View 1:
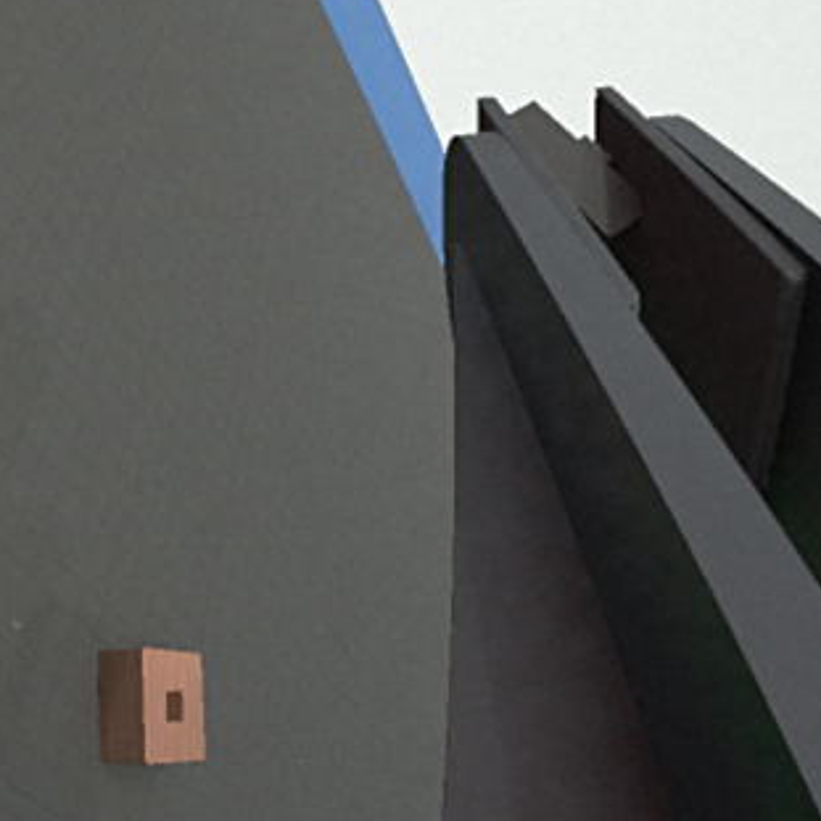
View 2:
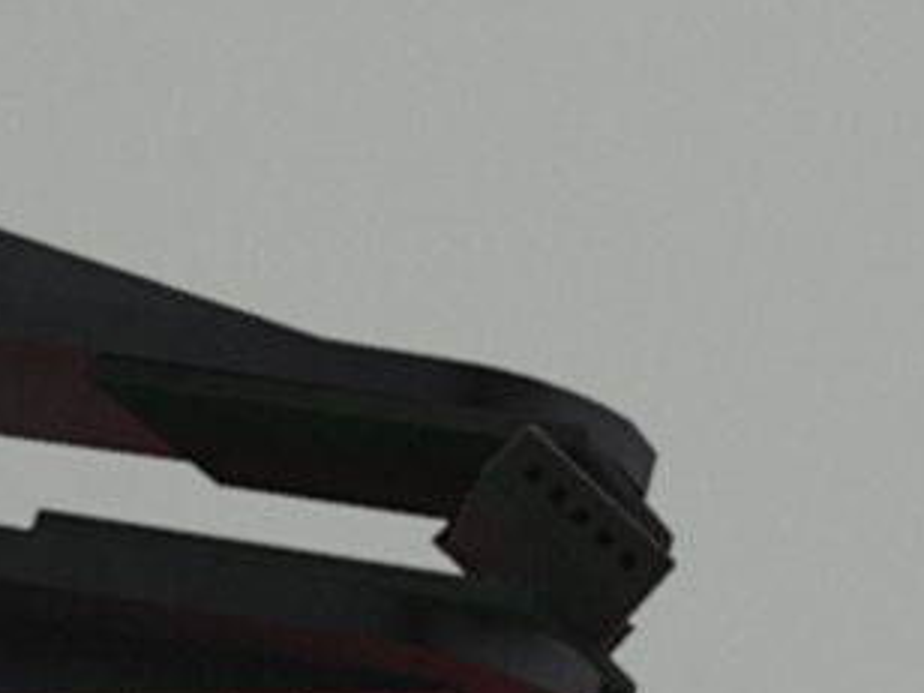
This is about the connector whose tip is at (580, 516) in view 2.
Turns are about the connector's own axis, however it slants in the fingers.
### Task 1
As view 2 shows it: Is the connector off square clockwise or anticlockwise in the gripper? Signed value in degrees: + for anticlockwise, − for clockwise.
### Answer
-28
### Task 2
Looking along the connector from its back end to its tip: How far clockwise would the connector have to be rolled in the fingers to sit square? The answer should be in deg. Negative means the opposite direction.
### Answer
28
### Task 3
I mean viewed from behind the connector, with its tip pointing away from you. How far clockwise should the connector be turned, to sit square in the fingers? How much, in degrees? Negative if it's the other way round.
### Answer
28
